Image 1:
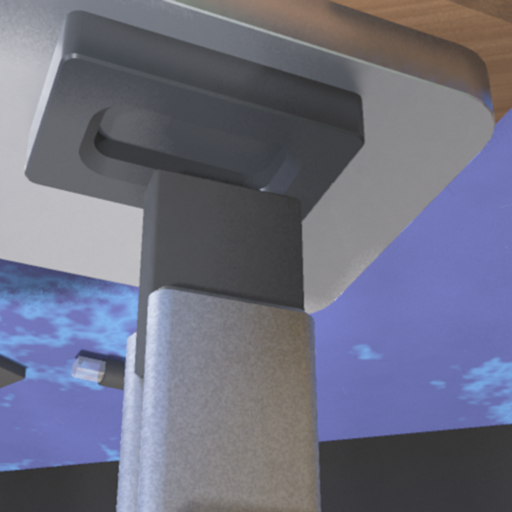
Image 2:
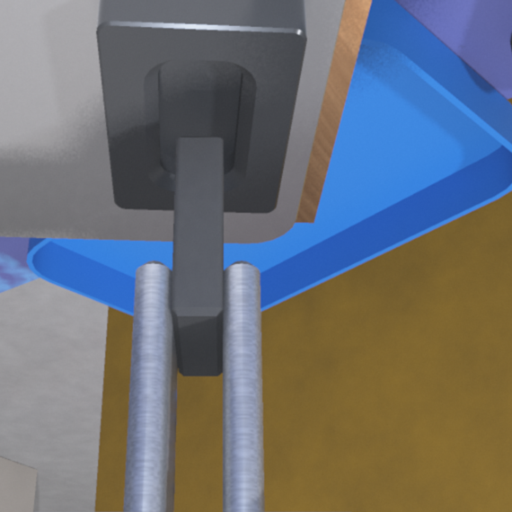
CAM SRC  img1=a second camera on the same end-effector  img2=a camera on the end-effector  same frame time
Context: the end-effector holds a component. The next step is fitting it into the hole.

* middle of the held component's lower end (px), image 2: [201, 177]
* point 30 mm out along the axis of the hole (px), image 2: [195, 302]
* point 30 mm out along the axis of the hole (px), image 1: [184, 344]
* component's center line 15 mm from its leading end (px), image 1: [222, 282]
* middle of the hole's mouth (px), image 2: [198, 133]
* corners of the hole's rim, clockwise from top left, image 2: [157, 68], [244, 72], [232, 186], [159, 184]
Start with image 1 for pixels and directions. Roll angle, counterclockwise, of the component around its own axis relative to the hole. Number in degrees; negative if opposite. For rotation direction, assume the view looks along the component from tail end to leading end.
3.1
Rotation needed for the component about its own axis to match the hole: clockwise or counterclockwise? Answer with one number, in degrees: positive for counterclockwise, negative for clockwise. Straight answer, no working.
-3.1
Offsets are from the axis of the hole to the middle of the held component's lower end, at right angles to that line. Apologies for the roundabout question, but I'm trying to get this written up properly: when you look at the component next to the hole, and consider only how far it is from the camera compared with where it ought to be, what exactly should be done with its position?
Move it closer to the camera
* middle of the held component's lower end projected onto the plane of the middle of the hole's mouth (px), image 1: [223, 166]
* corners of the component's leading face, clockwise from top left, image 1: [159, 168], [295, 197], [282, 217], [150, 190]
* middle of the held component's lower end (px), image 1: [223, 193]
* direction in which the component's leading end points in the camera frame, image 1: [0.00, -0.90, 0.43]
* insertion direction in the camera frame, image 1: [0.00, -0.90, 0.43]
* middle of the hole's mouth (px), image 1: [190, 161]
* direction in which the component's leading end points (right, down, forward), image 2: [0.00, -0.90, 0.43]
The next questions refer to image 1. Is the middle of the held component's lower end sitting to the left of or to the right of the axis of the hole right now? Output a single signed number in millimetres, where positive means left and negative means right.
-4.8
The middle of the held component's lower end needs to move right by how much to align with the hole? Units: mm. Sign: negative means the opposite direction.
-4.8
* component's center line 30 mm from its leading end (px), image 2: [199, 348]
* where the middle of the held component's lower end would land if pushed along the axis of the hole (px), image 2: [201, 153]
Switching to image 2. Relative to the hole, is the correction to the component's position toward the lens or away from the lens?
Toward the lens
